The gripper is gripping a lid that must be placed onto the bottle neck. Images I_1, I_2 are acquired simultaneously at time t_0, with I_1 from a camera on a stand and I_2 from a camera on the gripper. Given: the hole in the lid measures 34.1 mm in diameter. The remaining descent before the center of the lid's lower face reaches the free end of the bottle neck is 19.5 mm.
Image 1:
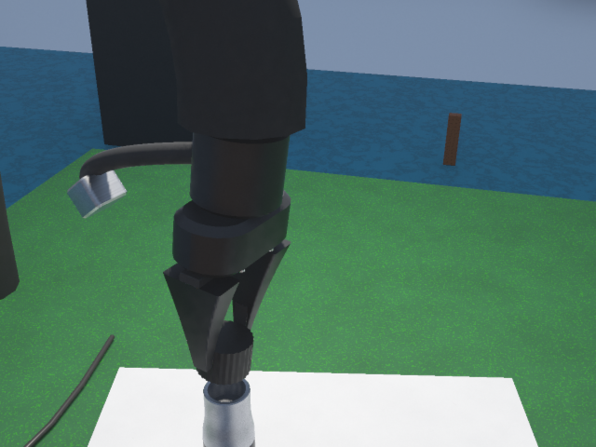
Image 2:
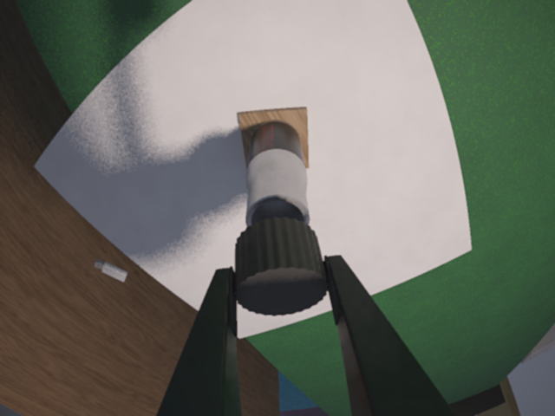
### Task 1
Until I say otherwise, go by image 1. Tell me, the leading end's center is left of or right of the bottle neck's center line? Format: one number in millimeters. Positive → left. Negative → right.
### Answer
1.8
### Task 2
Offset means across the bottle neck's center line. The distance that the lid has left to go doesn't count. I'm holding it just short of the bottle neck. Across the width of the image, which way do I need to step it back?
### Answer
To the right.
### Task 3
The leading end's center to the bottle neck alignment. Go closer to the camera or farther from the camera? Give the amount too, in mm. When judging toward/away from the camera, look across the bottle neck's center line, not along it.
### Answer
Closer, 0.4 mm
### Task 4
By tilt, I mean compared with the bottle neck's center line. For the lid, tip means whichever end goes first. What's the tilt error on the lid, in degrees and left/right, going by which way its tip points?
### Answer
6.3° left
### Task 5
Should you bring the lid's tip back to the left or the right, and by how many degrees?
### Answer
The right, 6.3°
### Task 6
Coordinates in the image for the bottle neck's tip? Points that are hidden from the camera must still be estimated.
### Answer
[226, 388]
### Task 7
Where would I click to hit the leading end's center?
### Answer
[223, 366]
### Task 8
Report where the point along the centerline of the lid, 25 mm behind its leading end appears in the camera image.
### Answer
[225, 337]
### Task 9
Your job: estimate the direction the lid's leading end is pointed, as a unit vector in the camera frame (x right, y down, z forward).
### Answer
[-0.12, 0.89, 0.44]
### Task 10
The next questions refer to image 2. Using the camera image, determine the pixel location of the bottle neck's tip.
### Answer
[277, 222]
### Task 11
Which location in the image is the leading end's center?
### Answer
[276, 246]
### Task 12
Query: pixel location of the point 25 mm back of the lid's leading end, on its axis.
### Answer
[282, 293]
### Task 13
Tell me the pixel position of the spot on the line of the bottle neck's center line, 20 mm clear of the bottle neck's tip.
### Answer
[278, 250]
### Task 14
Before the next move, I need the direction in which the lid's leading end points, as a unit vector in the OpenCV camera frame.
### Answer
[-0.09, -0.68, 0.73]
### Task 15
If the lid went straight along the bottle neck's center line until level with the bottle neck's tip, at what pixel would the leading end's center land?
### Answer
[276, 219]
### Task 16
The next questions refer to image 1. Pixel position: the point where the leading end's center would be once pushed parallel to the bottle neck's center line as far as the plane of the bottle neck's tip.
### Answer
[224, 388]
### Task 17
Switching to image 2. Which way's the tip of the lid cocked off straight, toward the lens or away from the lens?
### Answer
Toward
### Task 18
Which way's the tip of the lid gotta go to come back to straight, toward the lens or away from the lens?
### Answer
Away
